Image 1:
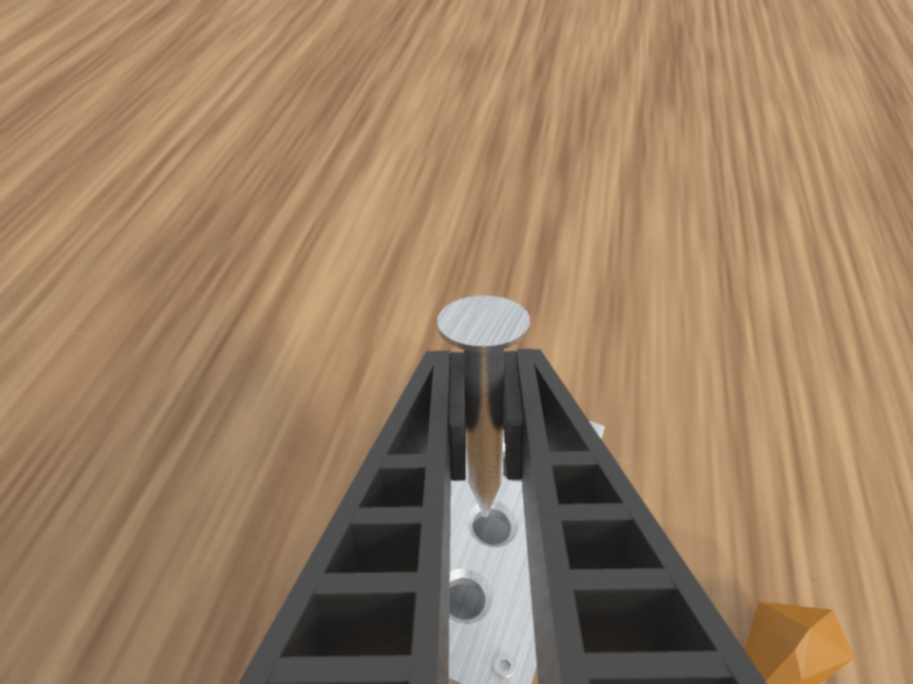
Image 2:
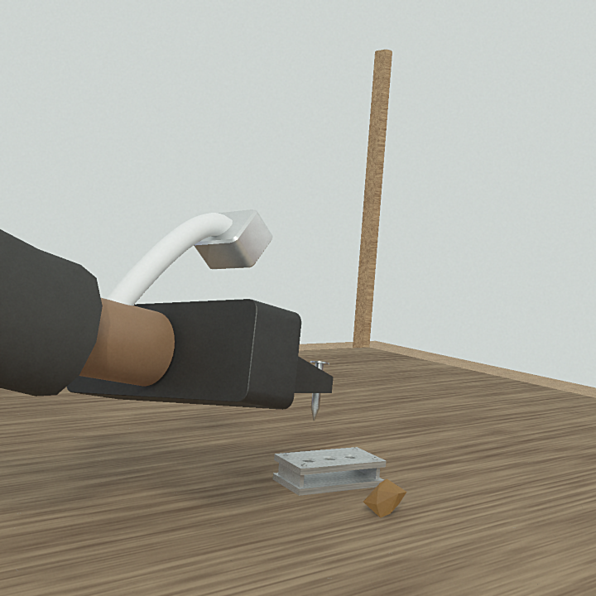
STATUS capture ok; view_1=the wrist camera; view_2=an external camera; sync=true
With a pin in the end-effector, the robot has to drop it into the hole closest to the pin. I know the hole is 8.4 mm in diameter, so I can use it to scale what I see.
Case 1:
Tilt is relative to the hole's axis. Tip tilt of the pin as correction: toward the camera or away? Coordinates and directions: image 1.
As correction, the tip should be tilted 10° away from the camera.
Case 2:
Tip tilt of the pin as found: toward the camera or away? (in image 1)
As found, the tip is tilted 10° toward the camera.
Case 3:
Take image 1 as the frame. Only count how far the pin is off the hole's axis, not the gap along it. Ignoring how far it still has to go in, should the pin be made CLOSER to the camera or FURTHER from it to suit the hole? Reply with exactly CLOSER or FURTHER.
CLOSER
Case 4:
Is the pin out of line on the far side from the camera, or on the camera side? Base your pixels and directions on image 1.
On the far side from the camera, 2.8 mm.
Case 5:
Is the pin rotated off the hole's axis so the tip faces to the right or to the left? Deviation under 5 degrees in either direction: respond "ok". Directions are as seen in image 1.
right
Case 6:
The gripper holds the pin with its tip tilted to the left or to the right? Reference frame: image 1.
The tip is tilted to the right.
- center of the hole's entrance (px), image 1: (465,595)
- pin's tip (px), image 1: (485,515)
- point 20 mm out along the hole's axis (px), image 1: (479,548)
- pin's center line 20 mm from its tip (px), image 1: (484,427)
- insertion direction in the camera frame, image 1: [-0.12, 0.68, 0.72]
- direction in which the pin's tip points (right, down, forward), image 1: [0.02, 0.83, 0.56]
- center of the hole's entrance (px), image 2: (308,459)
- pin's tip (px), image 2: (313,420)
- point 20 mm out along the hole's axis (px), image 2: (310,430)
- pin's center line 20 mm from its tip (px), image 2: (316,391)
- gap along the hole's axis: 26.5 mm
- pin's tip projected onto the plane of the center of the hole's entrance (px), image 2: (311,459)
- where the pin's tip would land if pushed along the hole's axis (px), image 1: (466,581)
